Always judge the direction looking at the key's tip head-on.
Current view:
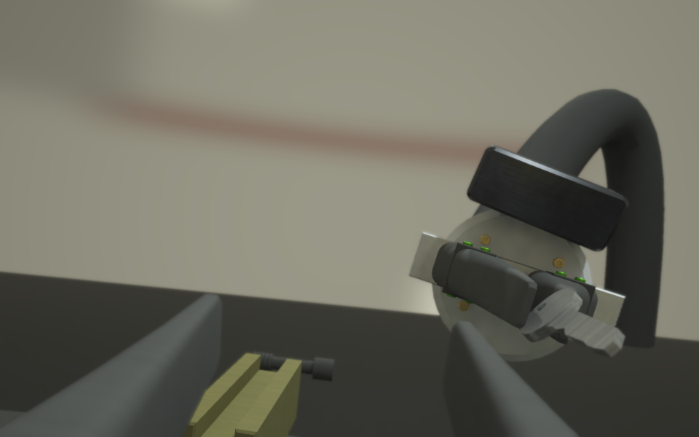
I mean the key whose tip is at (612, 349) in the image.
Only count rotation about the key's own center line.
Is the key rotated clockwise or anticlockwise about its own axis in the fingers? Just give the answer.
Clockwise
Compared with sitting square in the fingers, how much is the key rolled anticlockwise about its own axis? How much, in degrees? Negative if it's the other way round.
-29
